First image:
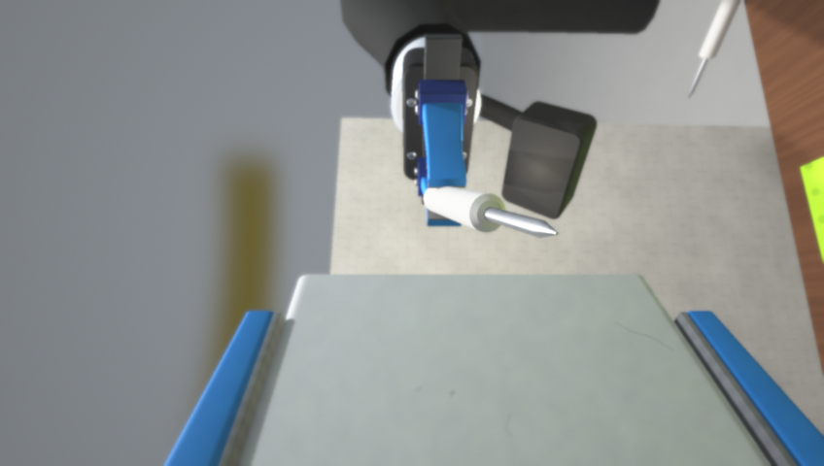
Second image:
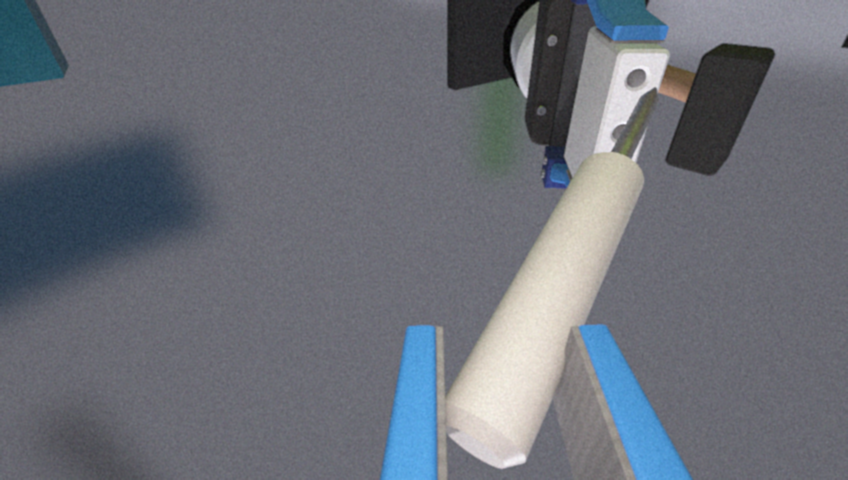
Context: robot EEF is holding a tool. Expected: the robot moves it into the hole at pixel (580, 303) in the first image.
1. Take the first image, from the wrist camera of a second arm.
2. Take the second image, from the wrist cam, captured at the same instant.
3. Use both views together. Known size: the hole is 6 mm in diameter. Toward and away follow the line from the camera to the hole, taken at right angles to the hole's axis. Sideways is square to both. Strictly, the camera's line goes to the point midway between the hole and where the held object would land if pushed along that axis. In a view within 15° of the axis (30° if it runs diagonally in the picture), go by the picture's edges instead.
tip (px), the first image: [557, 233]
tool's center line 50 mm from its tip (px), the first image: [475, 209]
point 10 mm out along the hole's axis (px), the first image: [563, 265]
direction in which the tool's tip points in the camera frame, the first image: [0.22, 0.17, -0.96]
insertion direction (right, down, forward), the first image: [0.00, 0.61, -0.79]
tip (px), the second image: [655, 87]
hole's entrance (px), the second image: [637, 78]
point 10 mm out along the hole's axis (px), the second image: [647, 88]
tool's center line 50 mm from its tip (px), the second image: [594, 208]
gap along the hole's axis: 26.0 mm
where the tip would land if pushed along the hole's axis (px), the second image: [626, 63]
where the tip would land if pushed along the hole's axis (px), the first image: [599, 320]
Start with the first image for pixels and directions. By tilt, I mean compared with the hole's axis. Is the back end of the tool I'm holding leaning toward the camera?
No.
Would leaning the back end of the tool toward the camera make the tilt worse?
No
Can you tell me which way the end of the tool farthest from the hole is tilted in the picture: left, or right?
Left
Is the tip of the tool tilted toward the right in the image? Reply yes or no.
yes
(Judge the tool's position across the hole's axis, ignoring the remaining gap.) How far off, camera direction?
6.2 mm too far from the camera.
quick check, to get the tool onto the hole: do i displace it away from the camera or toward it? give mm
toward the camera, 6.2 mm
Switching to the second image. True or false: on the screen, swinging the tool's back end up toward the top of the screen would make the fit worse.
False
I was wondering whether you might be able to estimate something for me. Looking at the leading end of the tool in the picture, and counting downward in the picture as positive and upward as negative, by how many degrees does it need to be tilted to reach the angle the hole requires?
+14°
